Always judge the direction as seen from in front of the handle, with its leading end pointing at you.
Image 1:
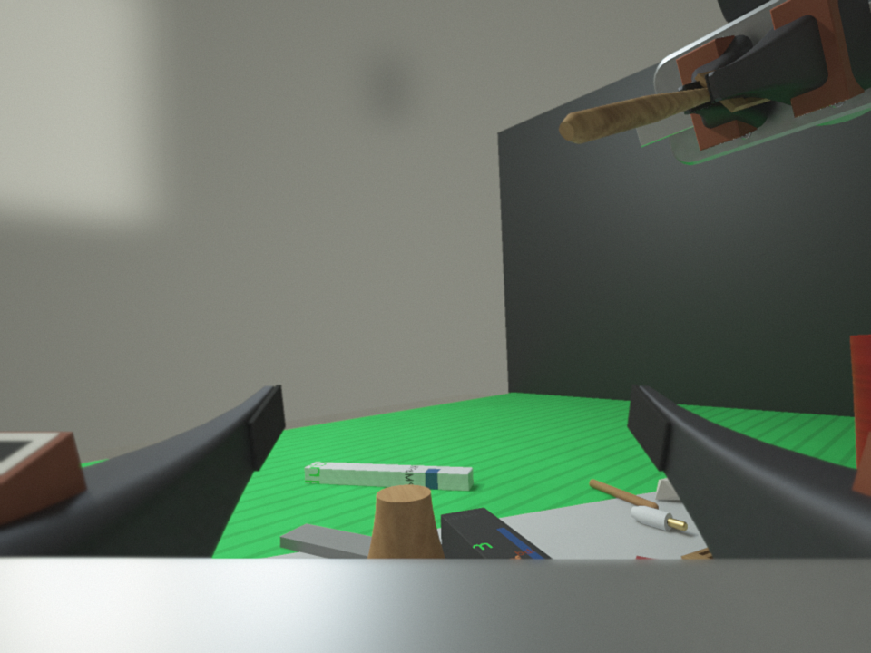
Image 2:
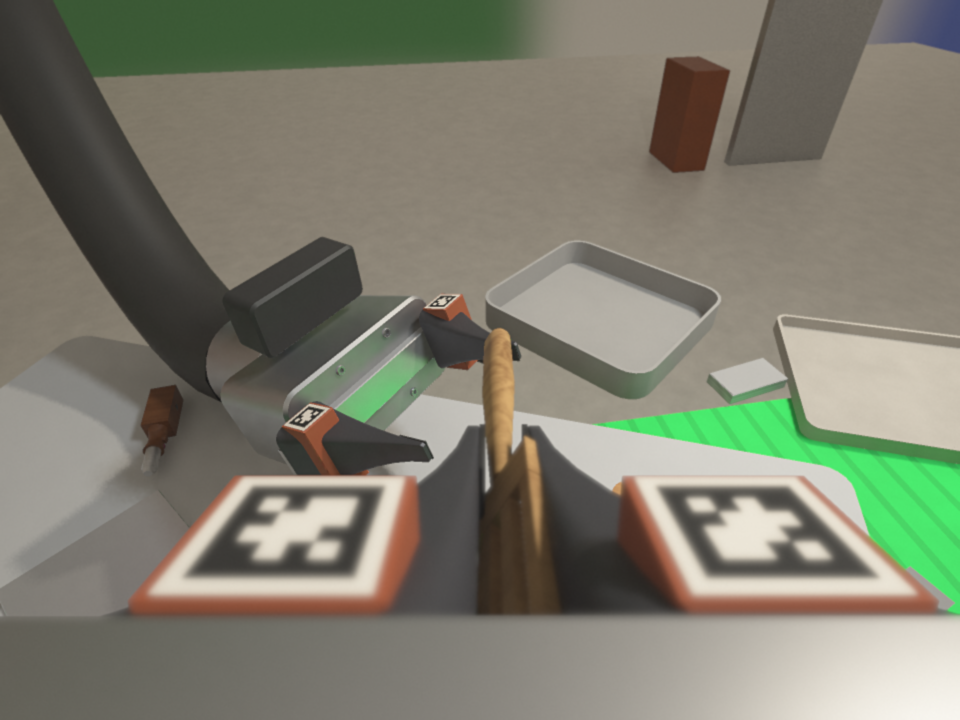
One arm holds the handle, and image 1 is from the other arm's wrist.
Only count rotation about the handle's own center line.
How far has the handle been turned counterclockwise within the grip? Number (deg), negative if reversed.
30
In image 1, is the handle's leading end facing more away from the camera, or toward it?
Toward
